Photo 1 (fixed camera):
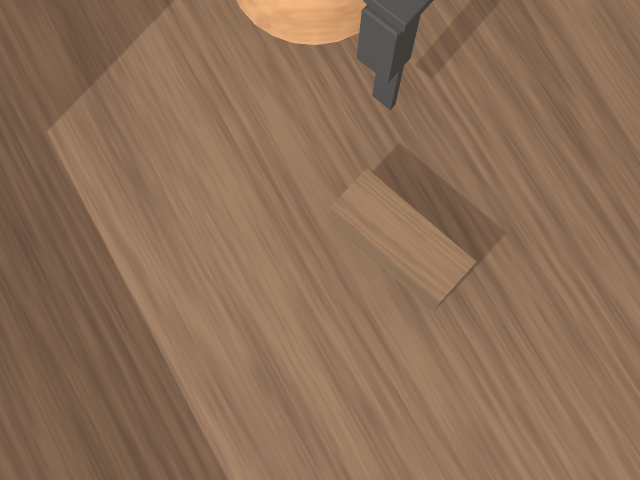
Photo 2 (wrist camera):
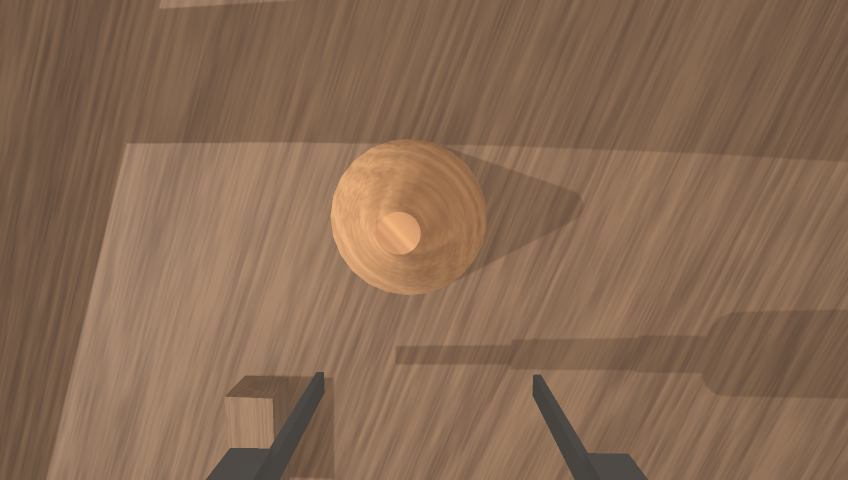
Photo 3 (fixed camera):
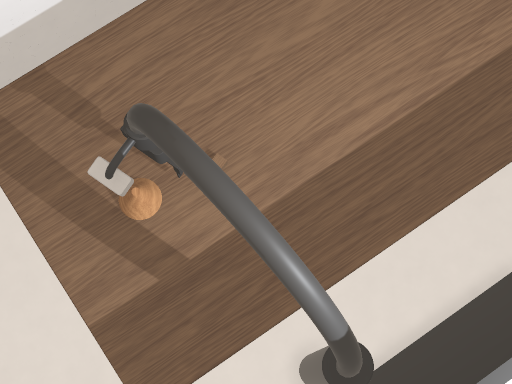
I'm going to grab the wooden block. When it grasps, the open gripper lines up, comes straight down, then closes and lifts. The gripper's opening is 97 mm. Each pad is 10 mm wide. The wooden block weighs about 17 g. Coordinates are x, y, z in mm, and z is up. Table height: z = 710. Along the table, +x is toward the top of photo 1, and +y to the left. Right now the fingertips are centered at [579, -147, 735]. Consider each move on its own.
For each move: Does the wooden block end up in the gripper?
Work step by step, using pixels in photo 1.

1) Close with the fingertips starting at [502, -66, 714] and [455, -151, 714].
Open fingertips: [272, 200] and [468, 306]
Their height above the table: 4 mm
Way in: clear.
The fingers overlap it by 16 mm from their tips.
They meet a corner or a slope.
That's too steep for friction to hold.
Answer: No.

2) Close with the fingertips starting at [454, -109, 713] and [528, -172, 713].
Open fingertips: [371, 309] and [509, 147]
Their height above the table: 3 mm
Way in: clear.
The fingers overlap it by 16 mm from their tips.
Width at the pads: 26 mm
Once gripped, the pads press on it about 10° from head-on.
Weight: about 17 g
Center of mass: [400, 240], 9 mm horizontally from the middle of where it's gripped
The pads can hold that.
Answer: Yes.

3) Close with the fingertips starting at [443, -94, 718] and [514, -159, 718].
Open fingertips: [336, 333] and [484, 172]
Their height above the table: 8 mm
Way in: clear.
The fingers overlap it by 12 mm from their tips.
Width at the pads: 23 mm
Once gripped, the pads press on it head-on.
Weight: about 17 g
Center of mass: [400, 240], 7 mm horizontally from the middle of where it's gripped
The pads can hold that.
Answer: Yes.

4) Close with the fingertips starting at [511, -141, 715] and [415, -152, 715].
Open fingertips: [442, 181] and [475, 401]
Their height above the table: 5 mm
Way in: clear.
The fingers overlap it by 15 mm from their tips.
They meet a corner or a slope.
That's too steep for friction to hold.
Answer: No.

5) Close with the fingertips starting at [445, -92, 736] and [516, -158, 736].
Open fingertips: [332, 322] and [487, 155]
Their height above the table: 26 mm
Way in: clear.
Between the pads: nothing. They close 6 mm short of it.
Answer: No.
